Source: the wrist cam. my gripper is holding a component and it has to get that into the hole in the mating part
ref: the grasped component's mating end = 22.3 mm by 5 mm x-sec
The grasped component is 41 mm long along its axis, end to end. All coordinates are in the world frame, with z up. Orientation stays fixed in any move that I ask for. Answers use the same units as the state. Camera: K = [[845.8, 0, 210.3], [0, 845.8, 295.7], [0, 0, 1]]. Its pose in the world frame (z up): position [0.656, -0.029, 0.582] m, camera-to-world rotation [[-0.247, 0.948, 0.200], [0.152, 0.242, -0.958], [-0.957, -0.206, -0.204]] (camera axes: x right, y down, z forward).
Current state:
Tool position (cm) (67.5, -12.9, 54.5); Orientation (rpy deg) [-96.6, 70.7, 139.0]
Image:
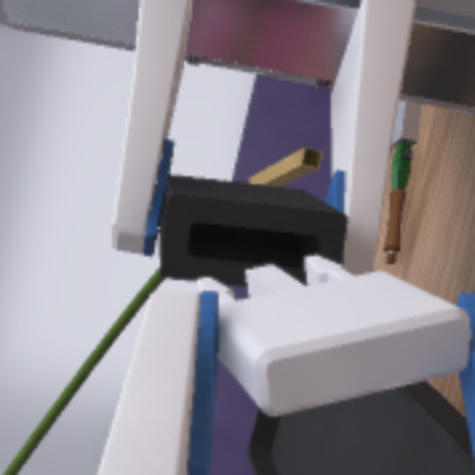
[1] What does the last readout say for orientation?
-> [-96.6, 70.7, 139.0]

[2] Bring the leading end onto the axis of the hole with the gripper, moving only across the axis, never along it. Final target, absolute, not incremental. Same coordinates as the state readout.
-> (67.2, -12.9, 54.4)
